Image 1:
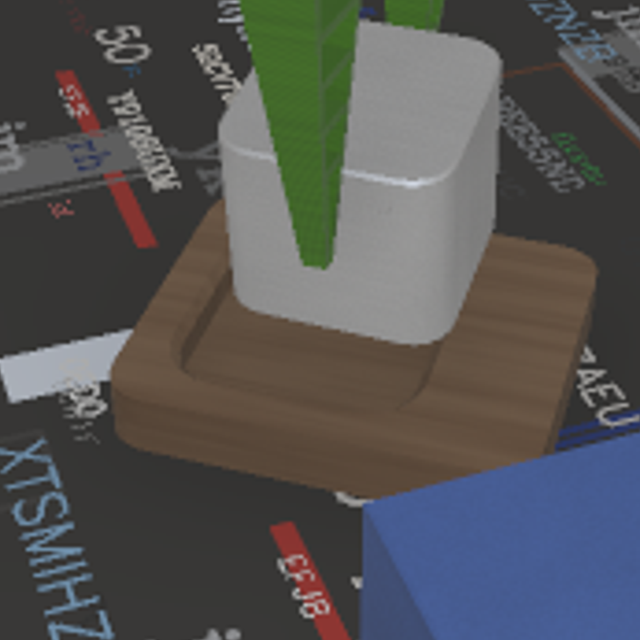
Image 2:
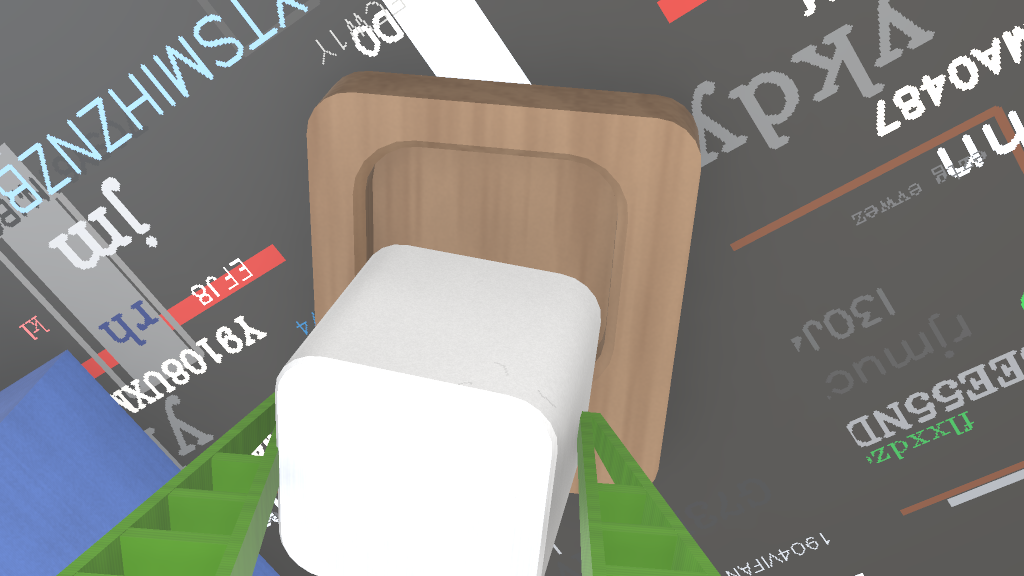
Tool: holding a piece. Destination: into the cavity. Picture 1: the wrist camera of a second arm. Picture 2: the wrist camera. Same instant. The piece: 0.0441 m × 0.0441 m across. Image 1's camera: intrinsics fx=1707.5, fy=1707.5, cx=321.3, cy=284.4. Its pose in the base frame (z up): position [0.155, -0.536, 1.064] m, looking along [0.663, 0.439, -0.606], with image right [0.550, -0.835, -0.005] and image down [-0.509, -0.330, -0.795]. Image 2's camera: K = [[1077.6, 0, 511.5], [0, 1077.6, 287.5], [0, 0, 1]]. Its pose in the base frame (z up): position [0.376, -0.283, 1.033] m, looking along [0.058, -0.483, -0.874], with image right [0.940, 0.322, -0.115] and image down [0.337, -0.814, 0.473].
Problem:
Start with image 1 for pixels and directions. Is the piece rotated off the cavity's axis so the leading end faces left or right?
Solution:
right
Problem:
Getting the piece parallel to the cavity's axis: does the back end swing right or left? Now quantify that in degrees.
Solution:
2° right
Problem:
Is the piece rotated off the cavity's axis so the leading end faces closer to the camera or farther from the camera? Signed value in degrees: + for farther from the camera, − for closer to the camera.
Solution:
+7
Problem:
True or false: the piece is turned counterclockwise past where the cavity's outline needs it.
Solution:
False
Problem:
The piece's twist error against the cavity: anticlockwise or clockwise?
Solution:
The twist error is clockwise.
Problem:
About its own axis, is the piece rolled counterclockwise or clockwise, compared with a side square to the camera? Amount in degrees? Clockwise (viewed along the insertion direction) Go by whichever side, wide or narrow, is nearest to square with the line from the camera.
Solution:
19° clockwise
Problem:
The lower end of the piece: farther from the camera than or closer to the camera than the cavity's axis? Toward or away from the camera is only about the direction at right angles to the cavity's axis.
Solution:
closer
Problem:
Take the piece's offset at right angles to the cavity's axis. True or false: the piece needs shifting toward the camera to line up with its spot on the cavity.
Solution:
False
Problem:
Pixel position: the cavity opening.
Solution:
(319, 316)
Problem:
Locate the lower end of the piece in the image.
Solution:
(366, 254)
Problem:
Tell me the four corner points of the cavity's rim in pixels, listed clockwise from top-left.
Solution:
(245, 229), (463, 268), (403, 415), (164, 367)
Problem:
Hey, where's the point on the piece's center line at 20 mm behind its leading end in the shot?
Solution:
(364, 177)
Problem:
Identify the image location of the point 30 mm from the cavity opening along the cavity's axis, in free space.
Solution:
(318, 194)
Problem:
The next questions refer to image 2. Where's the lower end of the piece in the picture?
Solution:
(476, 361)
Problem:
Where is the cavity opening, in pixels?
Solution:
(486, 273)
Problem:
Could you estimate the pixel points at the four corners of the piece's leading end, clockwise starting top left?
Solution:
(369, 239), (602, 283), (575, 476), (365, 430)
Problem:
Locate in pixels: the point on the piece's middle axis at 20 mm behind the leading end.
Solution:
(445, 422)
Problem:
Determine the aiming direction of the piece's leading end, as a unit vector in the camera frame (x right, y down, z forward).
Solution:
[0.23, -0.46, 0.86]
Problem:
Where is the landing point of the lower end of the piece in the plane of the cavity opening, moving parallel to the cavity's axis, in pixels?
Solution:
(488, 316)
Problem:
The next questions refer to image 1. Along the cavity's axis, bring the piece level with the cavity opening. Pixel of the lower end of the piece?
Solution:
(365, 322)
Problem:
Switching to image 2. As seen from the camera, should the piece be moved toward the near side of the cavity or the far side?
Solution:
near
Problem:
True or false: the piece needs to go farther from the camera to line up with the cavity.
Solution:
False
